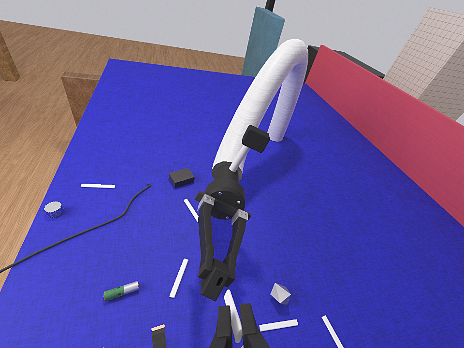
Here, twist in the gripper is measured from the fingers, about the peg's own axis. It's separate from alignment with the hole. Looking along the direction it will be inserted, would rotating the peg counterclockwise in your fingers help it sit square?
Yes
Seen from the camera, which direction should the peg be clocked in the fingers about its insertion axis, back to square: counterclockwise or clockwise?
counterclockwise
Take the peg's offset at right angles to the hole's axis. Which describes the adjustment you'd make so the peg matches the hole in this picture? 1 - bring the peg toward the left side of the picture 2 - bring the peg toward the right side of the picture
1
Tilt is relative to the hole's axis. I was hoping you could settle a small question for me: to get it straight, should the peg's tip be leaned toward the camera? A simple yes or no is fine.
Yes
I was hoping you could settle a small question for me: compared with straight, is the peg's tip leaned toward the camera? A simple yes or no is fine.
No
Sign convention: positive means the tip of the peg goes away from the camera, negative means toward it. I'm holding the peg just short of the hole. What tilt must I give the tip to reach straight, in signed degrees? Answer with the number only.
-5.4
